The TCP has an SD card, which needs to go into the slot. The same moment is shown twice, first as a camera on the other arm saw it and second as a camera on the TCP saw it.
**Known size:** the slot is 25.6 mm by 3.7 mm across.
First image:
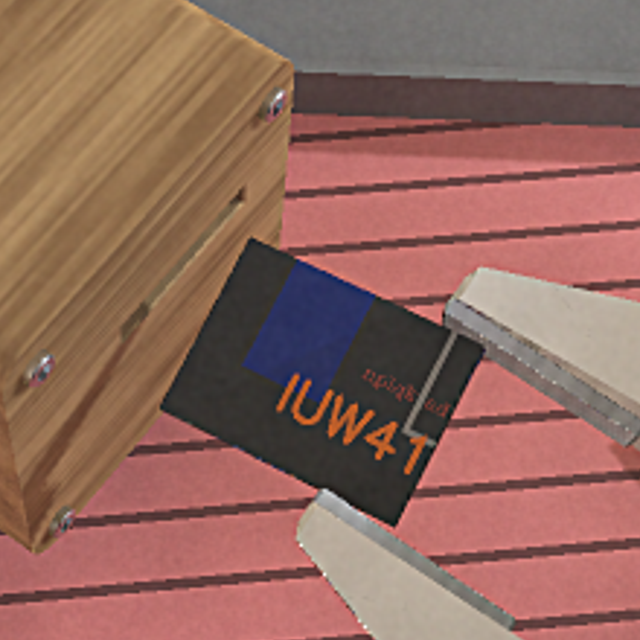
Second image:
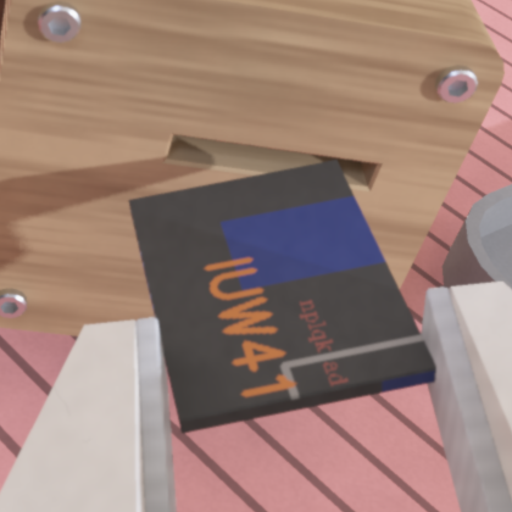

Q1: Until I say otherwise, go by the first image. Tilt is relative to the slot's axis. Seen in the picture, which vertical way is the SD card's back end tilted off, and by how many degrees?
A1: Up, 7°
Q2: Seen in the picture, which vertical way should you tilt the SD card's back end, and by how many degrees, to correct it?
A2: Down, 7°
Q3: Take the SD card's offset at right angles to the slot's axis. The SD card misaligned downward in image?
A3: Yes
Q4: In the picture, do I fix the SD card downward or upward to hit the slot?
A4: Fix it upward in the picture.
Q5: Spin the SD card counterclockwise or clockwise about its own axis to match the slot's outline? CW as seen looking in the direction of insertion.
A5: Clockwise
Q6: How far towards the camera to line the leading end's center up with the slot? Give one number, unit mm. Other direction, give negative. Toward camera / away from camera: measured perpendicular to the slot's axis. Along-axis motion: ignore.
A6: -4.6
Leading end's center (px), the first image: (205, 323)
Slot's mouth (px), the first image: (184, 263)
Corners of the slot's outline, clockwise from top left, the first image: (244, 187), (243, 203), (123, 341), (122, 327)
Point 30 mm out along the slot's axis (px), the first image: (382, 389)
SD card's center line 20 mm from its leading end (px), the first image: (350, 393)
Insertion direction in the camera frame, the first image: [-0.80, -0.52, 0.29]
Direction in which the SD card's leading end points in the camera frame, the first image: [-0.87, -0.42, 0.28]
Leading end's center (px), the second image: (233, 185)
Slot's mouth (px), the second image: (273, 163)
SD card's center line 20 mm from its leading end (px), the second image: (277, 309)
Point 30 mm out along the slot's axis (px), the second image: (311, 349)
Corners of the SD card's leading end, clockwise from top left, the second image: (128, 198), (336, 158), (336, 172), (130, 212)
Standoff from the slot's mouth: 8.0 mm
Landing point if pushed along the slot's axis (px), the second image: (226, 142)
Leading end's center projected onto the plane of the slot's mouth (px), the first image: (153, 290)
